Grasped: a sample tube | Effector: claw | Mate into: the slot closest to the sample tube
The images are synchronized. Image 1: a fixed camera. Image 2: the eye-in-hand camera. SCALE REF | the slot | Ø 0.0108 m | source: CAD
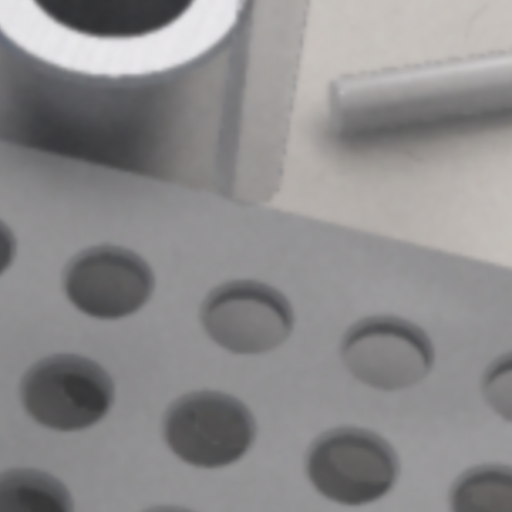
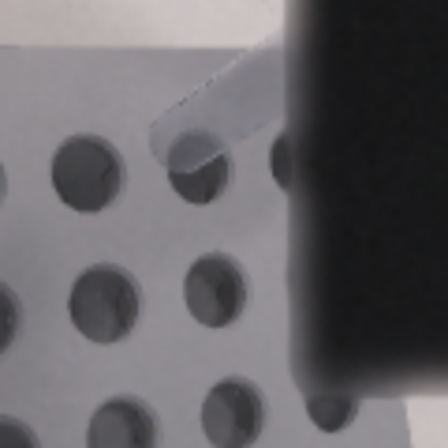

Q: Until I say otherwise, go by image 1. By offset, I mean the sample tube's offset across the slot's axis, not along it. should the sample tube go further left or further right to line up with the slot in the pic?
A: further right

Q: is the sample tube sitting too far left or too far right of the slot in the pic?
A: too far left

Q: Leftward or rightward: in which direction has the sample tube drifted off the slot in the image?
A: Leftward

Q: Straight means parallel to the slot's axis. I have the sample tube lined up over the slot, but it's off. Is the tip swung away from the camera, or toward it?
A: Toward the camera.

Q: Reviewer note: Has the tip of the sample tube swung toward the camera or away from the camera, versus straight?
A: The tip has swung 8° toward the camera.

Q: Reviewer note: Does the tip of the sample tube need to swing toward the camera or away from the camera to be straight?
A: The tip needs to swing 8° away from the camera.

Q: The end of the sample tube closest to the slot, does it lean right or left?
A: It leans left.

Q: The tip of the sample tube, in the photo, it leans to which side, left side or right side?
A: left

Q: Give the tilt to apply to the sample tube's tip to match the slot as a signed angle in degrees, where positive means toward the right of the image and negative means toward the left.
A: +2°
